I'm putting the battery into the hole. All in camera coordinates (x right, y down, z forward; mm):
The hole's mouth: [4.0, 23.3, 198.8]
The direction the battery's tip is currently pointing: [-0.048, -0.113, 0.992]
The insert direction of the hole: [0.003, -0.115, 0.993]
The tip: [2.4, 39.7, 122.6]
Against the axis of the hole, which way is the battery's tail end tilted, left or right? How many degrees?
right, 3 degrees

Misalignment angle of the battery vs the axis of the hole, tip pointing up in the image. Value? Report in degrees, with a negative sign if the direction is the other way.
0

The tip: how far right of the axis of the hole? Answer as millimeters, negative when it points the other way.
-1.4

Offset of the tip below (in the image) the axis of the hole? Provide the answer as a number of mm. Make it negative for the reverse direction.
7.5
